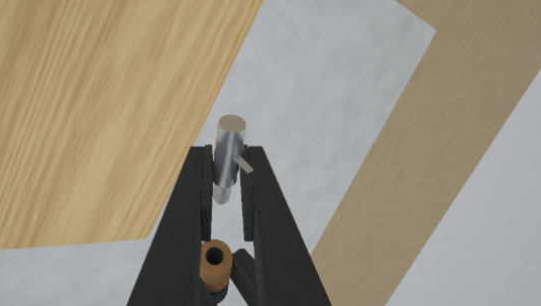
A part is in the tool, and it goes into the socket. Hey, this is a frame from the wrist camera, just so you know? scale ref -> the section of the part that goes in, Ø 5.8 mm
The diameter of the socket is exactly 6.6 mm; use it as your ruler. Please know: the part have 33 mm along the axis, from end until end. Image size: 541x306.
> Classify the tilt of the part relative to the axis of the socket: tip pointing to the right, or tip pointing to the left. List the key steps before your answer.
Tip at (220, 199)
30 mm back along its center line: (231, 131)
If it were straight, that would be at (227, 131)
The difference has a component of 4.0 px to the right
At about 3.53 px/mm, that's 4.0 / 3.53 = 1.1 mm
Its back end leans asin(1.1 / 30) = 2° that way, so its tip points to the left
=> Left
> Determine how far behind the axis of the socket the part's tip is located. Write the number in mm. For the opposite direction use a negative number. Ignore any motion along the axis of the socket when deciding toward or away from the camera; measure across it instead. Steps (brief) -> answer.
Tip at (220, 199), socket at (214, 255)
Gap along the axis ≈ 27.6 mm
Pushed straight in, it lands at (216, 246)
Its miss has a component of 9.5 px away from the viewer
Scale that way ≈ 2.67 px/mm
Offset = 9.5 / 2.67 = 3.6 mm
=> 3.6
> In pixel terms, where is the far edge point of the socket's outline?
(215, 247)
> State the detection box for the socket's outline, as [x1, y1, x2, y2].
[205, 247, 223, 265]
